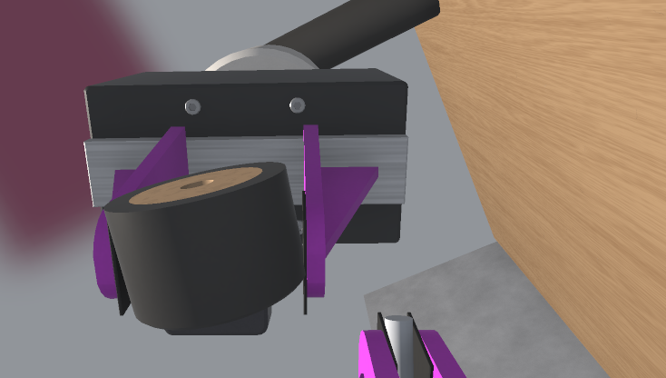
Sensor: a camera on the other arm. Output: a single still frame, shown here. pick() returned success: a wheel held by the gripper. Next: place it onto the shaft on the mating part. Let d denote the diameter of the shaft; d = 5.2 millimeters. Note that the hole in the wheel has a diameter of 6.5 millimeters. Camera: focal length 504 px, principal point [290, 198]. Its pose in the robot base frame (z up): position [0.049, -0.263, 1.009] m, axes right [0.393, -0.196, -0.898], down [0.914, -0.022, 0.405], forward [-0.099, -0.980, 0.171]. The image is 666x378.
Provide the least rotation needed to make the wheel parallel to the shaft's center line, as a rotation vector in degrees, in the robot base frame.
[-6, -8, 14]

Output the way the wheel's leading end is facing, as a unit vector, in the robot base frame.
[0.93, -0.27, 0.24]

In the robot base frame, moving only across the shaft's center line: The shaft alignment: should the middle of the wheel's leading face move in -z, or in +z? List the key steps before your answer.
Move right ≈ 34.5 mm, along [0.39, -0.16, -0.91]
Move away from the camera ≈ -4.1 mm, along [-0.06, -0.99, 0.15]
z: 34.5 × -0.91 + -4.1 × 0.15 = -32.0 mm
Answer: -z

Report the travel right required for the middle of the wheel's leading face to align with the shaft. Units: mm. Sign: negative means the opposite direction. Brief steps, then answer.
Leading end at [222, 288], shaft at [398, 318]
Gap along the axis ≈ 5.2 mm
Pushed straight on, it lands at [222, 314]
Its miss has a component of 175.7 px left
Scale that way ≈ 5.09 px/mm
Offset = 175.7 / 5.09 = 34.5 mm
Answer: 34.5

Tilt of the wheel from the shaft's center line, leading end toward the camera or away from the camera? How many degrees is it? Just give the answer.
away, 14°

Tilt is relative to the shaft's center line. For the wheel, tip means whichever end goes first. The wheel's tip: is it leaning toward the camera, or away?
away

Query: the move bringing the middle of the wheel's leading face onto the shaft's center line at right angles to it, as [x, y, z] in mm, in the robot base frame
[13.6, -1.6, -32.0]

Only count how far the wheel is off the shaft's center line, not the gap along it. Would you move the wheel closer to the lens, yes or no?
Yes

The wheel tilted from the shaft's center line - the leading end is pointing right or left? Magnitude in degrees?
right, 10°

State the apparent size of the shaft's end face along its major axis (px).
28 px

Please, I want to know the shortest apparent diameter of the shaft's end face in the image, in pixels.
6 px

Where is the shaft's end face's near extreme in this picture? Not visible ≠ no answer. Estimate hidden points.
[401, 321]

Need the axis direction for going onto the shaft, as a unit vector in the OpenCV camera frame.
[0.01, 1.00, -0.02]

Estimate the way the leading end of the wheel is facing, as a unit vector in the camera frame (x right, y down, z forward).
[0.20, 0.96, 0.21]

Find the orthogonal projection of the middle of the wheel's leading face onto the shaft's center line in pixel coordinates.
[398, 290]

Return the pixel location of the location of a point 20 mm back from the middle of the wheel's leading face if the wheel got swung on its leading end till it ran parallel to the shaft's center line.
[222, 189]
